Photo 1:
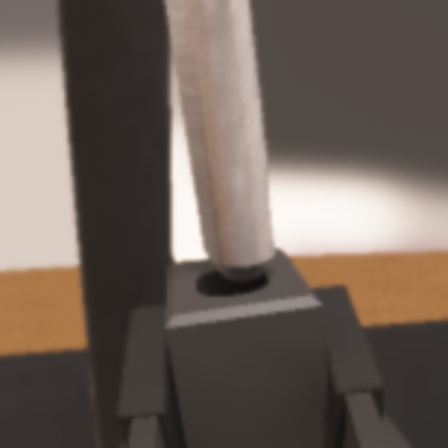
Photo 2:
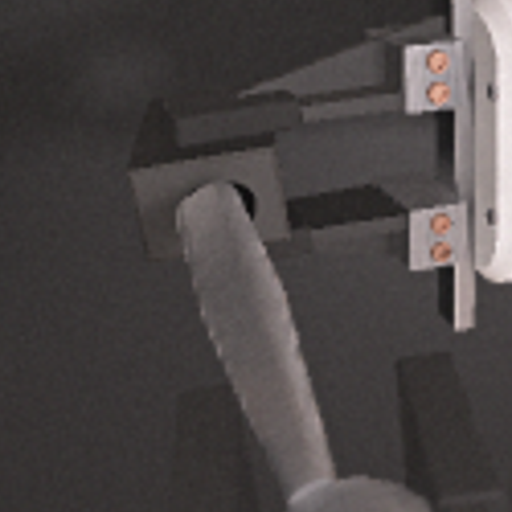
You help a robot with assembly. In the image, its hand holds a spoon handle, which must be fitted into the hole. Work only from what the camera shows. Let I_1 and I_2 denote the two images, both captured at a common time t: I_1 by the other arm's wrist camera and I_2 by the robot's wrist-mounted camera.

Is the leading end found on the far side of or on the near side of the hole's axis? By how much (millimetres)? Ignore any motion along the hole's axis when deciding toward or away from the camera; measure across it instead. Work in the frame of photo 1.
far side, 3.0 mm
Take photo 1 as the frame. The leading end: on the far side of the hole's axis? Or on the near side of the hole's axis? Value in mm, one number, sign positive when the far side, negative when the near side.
3.0
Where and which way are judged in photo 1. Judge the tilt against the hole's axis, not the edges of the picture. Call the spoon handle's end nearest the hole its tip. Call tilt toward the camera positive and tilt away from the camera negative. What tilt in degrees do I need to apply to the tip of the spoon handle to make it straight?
+8°
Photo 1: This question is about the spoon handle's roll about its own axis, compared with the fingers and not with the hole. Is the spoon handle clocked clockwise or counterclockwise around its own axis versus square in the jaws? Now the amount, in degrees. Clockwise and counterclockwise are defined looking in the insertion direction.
counterclockwise, 21°
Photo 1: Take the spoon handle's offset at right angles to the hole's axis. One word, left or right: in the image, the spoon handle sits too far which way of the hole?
right
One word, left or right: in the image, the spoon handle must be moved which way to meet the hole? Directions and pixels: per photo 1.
left
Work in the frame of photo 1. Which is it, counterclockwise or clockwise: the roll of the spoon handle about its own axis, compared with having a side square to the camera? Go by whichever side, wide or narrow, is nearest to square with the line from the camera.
counterclockwise
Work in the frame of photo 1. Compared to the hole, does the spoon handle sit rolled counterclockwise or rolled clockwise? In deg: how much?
counterclockwise, 21°
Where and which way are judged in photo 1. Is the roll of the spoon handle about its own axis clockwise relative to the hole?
no
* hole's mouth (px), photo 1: (231, 280)
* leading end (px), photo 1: (240, 270)
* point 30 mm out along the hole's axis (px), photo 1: (208, 106)
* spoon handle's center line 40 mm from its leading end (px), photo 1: (211, 40)
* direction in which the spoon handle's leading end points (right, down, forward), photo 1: [0.12, 0.86, 0.49]
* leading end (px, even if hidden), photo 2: (205, 203)
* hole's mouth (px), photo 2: (219, 207)
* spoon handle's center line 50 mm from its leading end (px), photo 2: (239, 294)
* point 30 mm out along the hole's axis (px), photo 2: (217, 260)
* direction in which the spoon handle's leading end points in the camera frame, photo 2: [-0.21, -0.56, 0.80]
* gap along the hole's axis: 0.8 mm
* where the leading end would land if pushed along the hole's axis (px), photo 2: (206, 202)
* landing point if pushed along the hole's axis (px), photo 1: (241, 274)
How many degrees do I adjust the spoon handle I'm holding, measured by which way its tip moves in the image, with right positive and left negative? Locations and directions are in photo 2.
8°
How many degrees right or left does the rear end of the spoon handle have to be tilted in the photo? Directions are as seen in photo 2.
8° left.
